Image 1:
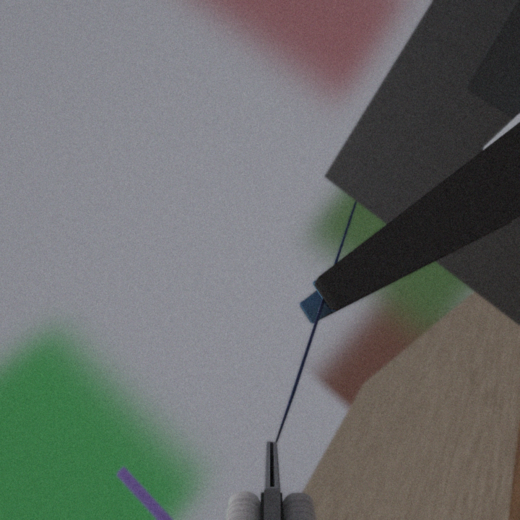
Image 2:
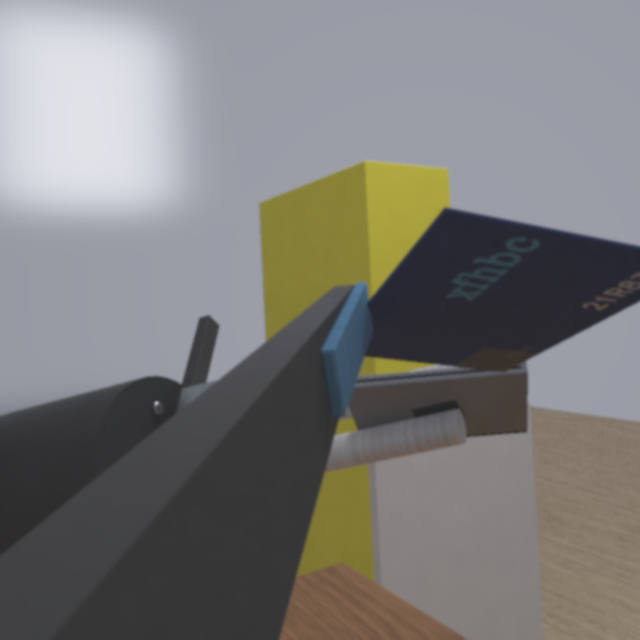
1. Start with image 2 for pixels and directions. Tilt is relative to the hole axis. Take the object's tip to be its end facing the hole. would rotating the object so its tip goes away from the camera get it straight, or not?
no
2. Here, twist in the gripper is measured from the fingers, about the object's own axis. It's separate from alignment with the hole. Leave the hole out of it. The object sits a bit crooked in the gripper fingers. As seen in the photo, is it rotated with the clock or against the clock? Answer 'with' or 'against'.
with
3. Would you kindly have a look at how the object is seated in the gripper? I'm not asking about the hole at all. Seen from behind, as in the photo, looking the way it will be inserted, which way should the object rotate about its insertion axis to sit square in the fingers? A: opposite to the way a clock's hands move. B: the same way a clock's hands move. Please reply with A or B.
A
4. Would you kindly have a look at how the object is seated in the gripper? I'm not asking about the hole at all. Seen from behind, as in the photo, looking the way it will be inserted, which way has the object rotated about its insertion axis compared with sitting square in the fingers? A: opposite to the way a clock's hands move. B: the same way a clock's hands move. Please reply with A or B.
B
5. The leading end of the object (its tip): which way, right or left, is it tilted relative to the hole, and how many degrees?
Left, 23°
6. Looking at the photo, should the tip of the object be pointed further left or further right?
It should be pointed further right.
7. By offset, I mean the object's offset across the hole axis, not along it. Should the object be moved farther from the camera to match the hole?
Yes
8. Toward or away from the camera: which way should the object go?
Away from the camera
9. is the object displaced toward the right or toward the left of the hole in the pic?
toward the left
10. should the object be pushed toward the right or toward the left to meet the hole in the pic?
toward the right
